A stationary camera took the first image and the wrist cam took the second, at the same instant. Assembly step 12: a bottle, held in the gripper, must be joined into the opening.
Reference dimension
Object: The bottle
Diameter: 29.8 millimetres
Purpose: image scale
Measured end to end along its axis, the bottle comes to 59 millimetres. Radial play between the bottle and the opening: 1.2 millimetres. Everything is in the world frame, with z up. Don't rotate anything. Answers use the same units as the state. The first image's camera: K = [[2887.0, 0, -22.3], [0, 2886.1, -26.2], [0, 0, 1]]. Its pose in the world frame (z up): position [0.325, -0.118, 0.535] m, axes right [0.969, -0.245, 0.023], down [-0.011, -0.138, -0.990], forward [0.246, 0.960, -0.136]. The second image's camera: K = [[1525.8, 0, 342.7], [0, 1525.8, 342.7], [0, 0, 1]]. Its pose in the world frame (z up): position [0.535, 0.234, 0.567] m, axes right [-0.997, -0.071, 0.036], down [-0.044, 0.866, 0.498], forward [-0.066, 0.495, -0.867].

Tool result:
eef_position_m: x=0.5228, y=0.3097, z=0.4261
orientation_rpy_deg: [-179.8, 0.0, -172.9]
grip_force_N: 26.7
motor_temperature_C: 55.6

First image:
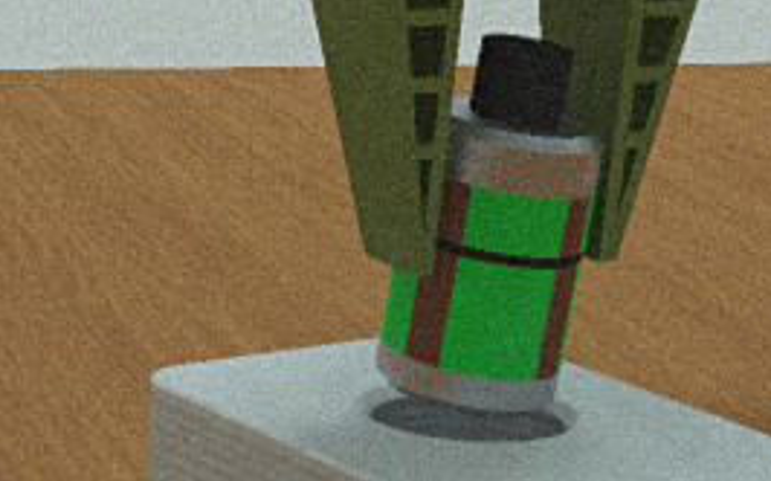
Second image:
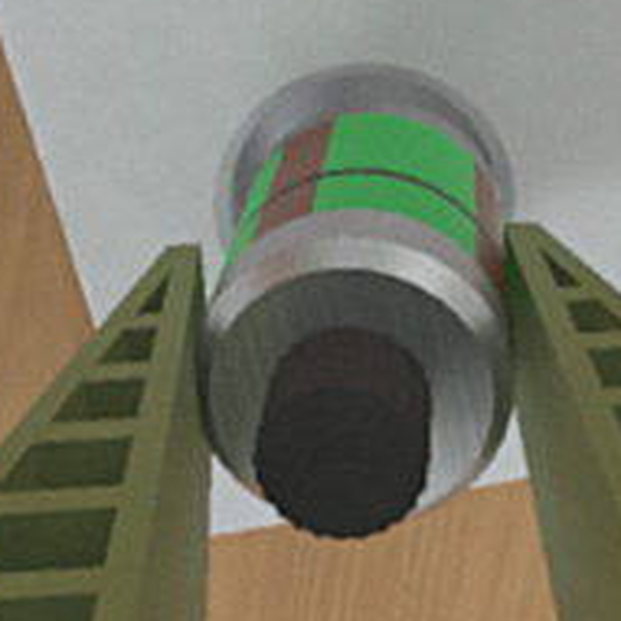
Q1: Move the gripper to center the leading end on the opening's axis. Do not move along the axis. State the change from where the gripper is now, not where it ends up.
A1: x=0.0013, y=0.0002, z=0.0000
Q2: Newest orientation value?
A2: [-179.8, 0.0, -172.9]
